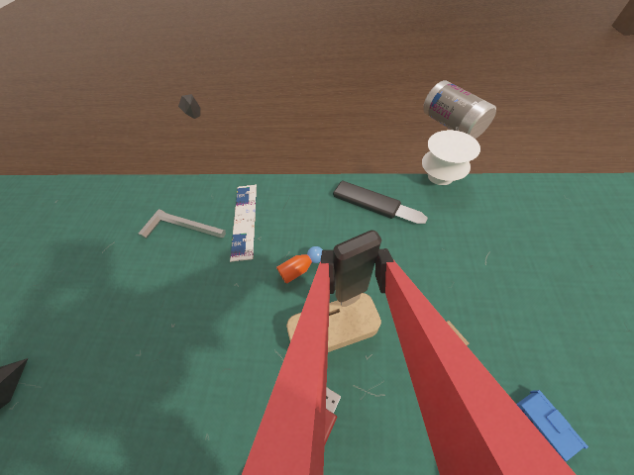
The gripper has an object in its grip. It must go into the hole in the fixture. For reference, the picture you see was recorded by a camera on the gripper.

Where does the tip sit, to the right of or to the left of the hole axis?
Right

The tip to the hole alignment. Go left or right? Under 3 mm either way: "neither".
Left

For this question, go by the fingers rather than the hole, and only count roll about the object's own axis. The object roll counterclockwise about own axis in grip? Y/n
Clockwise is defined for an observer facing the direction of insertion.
Yes

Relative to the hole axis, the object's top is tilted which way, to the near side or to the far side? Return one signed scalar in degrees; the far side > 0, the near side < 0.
-3.1

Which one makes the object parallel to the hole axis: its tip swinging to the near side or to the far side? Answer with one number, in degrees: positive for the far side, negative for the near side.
-3.1

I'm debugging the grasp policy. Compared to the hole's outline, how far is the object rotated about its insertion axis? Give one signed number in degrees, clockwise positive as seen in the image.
-6.3°

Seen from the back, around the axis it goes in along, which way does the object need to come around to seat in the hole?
Clockwise

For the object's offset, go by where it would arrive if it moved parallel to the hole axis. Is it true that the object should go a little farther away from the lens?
No

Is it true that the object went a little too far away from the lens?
Yes

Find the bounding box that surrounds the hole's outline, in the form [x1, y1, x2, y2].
[319, 308, 340, 318]

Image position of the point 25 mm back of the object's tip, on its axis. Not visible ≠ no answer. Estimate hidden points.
(351, 294)

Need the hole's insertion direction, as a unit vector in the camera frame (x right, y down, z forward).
[0.08, 0.54, 0.84]

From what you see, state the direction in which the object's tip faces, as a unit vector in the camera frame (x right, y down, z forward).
[0.07, 0.49, 0.87]

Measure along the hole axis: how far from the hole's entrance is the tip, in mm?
Unclear from this far: roughly 0 to 14 mm. A closer look would help.

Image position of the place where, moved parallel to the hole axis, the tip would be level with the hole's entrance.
(349, 306)

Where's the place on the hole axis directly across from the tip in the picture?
(329, 311)

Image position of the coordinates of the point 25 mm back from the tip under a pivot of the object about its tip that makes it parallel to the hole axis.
(350, 292)
